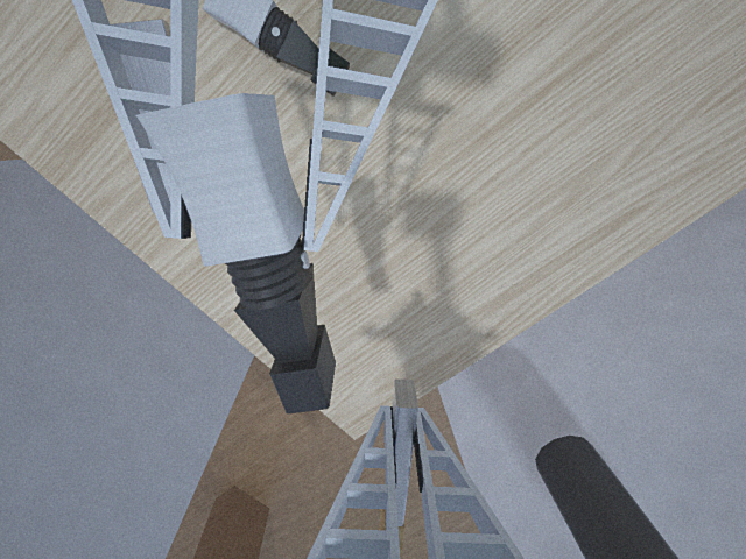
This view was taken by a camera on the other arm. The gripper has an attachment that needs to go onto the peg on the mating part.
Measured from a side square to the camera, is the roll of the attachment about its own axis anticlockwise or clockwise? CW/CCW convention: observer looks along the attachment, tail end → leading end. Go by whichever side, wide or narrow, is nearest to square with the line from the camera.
Clockwise
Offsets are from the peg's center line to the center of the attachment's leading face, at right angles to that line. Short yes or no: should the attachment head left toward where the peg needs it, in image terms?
No
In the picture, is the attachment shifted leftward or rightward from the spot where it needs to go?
It's shifted leftward.
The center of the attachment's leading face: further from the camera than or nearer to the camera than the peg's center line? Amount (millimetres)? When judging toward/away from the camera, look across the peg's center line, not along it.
Nearer, 2.3 mm
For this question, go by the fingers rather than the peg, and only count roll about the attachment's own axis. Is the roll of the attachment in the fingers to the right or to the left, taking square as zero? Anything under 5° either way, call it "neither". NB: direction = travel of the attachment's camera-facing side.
Left
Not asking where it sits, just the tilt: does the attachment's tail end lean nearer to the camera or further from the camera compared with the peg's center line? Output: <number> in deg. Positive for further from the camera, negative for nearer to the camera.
-7
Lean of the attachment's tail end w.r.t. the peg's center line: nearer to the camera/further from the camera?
Nearer
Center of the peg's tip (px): [405, 392]
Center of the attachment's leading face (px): [312, 386]
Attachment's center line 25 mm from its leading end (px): [292, 327]
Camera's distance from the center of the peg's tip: 12.8 cm
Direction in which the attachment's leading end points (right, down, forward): [0.18, 0.87, 0.45]
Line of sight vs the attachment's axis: 49°
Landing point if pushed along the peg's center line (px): [313, 393]
